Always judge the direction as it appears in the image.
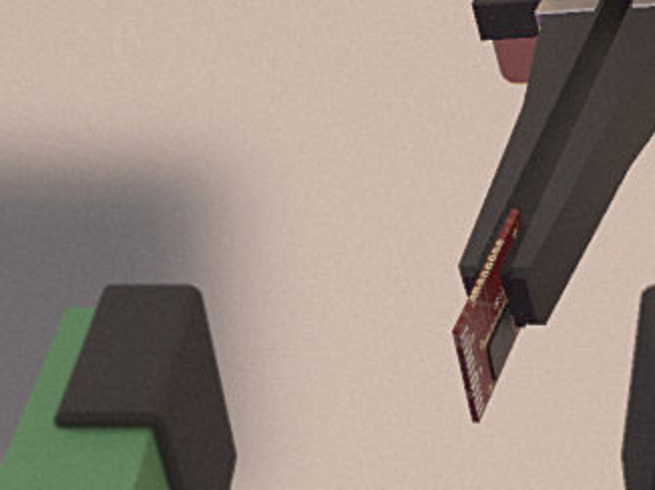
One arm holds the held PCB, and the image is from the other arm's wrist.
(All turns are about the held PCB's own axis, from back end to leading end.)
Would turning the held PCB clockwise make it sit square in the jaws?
No

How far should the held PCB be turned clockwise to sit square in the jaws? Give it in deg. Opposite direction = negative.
-6
